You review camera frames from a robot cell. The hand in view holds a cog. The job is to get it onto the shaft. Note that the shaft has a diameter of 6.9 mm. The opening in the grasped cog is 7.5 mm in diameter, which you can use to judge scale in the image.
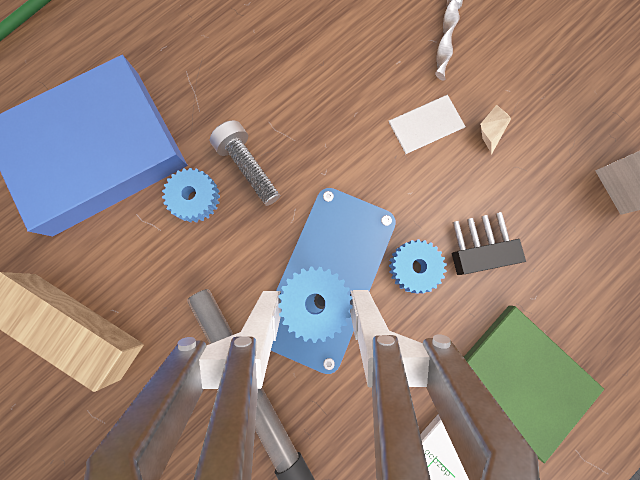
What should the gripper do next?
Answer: Move the cog 2.9 mm right and 0.6 mm toward the top of the picture. Then guide it straight on.
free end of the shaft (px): (322, 300)
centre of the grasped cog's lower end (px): (315, 303)
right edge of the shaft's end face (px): (327, 300)
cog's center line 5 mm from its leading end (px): (315, 303)
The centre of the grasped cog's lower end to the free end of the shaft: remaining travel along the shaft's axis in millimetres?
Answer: Can't tell exactly when looking along the axis: about 0 to 9 mm. A look from the side would help.
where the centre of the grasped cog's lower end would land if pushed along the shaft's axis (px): (315, 302)
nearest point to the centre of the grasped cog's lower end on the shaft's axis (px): (322, 301)
